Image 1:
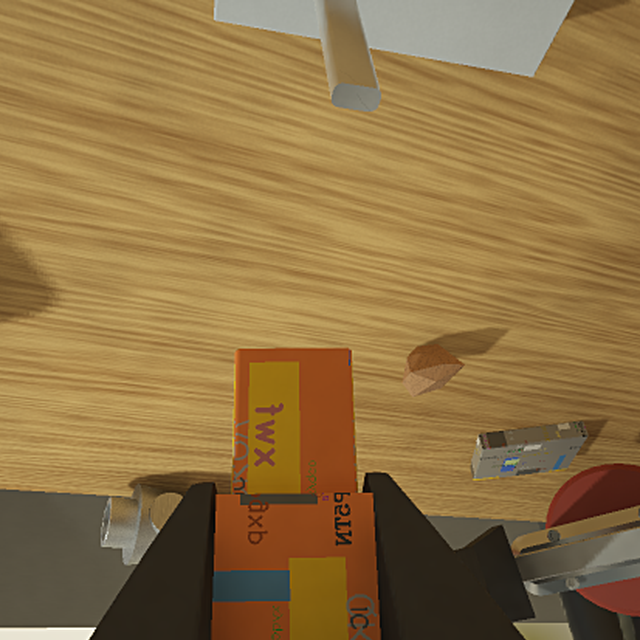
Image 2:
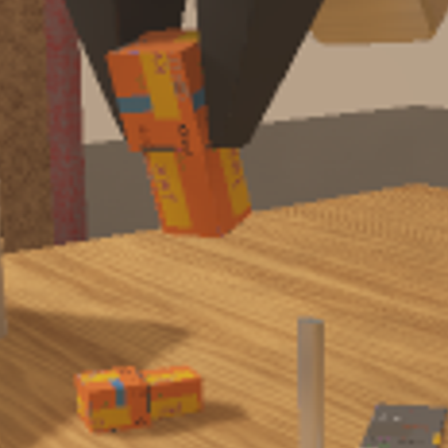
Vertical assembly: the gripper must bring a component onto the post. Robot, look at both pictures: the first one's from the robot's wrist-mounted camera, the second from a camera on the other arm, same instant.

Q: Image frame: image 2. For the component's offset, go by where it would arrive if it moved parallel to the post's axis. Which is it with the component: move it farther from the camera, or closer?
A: Move it farther from the camera, 14.5 mm.
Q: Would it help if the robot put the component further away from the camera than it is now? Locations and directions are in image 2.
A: Yes
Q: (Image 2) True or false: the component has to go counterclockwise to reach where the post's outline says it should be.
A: False.
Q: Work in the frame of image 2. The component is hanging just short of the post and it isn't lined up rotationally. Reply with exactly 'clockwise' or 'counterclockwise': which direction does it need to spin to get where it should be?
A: clockwise
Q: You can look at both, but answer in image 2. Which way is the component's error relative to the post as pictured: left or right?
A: Left
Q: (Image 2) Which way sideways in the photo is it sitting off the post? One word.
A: left
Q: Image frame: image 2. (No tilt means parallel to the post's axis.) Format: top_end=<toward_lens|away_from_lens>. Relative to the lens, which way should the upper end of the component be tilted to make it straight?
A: top_end=away_from_lens
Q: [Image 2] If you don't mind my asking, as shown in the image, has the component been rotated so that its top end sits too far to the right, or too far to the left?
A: Its top end sits 10.7° too far to the left.
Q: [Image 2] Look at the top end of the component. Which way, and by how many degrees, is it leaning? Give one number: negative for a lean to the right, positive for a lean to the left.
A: +10.7°
